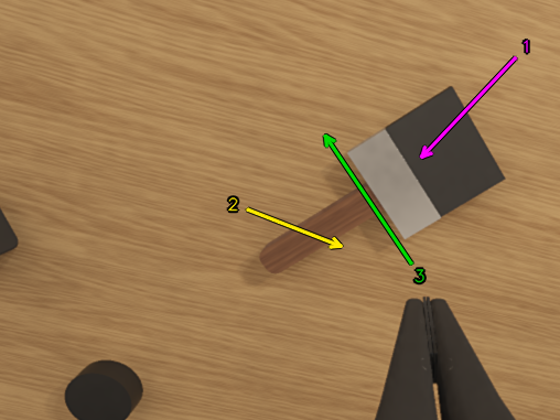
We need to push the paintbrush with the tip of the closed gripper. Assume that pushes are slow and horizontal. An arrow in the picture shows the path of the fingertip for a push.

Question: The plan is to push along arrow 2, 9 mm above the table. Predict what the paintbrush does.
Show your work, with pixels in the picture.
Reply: The push goes from [247, 209] to [340, 246].
In the picture, it goes mostly right.
The center of mass is at [392, 185].
The push's line passes below the center of mass.
Pushing right, below the center of mass, turns it counterclockwise.
Answer: It slides, and turns counterclockwise by about 20° (seen from above).
